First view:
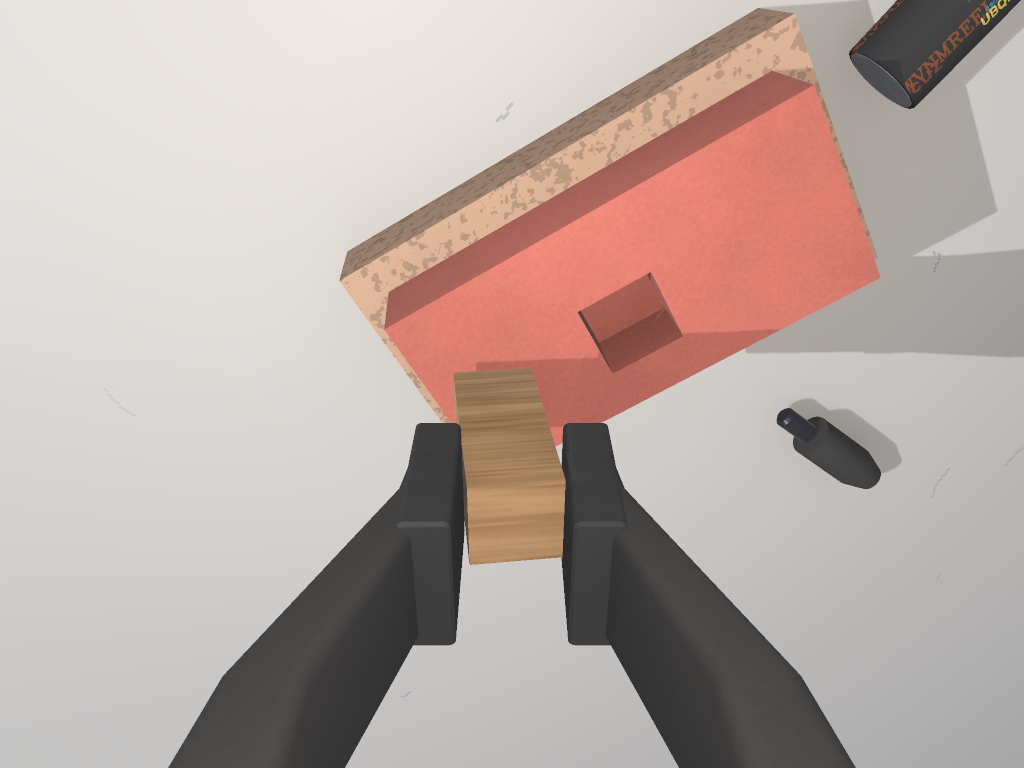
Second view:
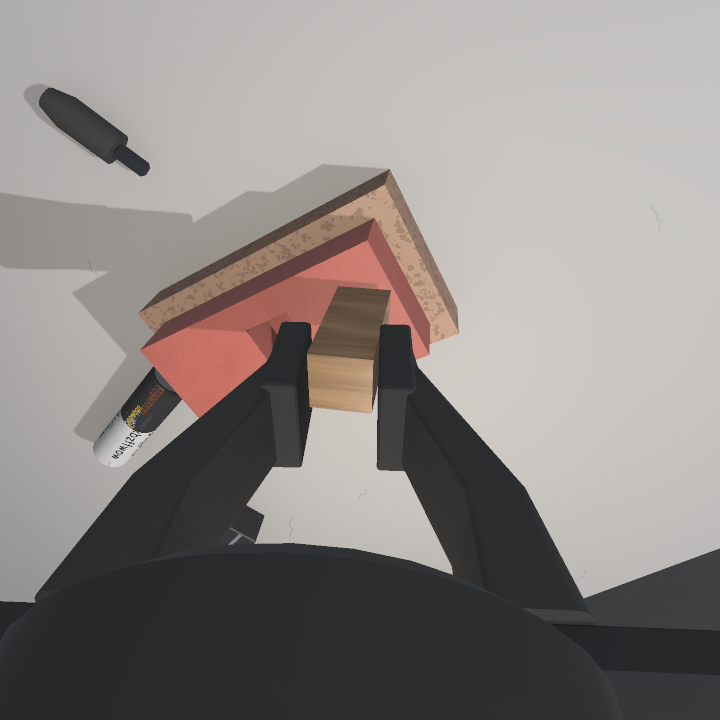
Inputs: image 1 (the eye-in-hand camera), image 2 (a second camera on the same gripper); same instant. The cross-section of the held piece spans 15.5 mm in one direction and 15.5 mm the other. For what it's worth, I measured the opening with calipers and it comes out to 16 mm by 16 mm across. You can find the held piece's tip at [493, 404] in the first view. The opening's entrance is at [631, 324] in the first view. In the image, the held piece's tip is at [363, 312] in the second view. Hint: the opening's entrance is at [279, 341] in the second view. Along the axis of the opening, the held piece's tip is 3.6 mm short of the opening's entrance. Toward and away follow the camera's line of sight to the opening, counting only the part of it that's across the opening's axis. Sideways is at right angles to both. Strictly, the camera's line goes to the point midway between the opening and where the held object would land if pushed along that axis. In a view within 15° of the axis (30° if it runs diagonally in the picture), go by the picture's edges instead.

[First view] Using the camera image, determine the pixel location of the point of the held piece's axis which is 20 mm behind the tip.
[504, 461]
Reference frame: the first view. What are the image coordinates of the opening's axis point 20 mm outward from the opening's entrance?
[656, 370]
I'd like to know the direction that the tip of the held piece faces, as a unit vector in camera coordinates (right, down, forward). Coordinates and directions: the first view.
[-0.12, -0.49, 0.87]
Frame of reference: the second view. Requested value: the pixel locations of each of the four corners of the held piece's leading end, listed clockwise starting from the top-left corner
[338, 286], [390, 290], [388, 336], [338, 332]
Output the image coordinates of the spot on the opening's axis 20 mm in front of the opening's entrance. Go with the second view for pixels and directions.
[261, 376]
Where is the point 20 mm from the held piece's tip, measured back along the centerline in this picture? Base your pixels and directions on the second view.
[352, 346]
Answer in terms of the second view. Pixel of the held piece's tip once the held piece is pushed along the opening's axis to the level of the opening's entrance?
[365, 306]
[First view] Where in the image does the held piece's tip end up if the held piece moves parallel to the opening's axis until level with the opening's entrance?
[491, 395]
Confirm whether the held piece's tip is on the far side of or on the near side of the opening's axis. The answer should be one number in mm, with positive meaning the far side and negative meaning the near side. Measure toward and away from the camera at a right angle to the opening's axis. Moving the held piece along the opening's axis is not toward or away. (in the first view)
6
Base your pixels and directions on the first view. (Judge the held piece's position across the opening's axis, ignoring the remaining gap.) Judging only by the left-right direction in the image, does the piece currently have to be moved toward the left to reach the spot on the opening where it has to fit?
No
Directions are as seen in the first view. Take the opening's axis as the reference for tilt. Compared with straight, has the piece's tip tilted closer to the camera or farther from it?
Closer to the camera.
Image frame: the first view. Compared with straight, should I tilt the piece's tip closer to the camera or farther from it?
Farther from the camera.
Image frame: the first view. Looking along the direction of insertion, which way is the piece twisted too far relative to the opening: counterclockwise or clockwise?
clockwise
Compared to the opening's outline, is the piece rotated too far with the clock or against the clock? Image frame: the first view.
with
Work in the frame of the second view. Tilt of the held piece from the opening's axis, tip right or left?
right
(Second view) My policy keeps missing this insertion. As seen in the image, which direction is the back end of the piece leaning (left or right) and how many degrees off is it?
Left, 2.0 degrees
